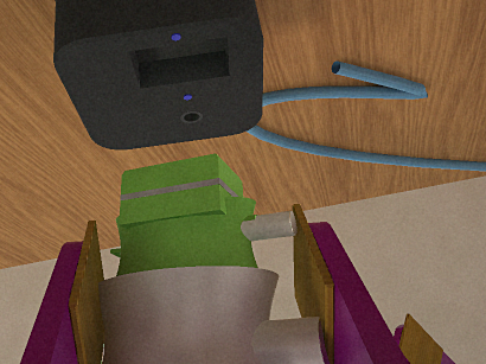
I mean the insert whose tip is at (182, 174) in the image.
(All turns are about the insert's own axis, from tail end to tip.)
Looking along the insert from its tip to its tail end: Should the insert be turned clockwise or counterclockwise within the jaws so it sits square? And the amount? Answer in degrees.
Counterclockwise, 22 deg
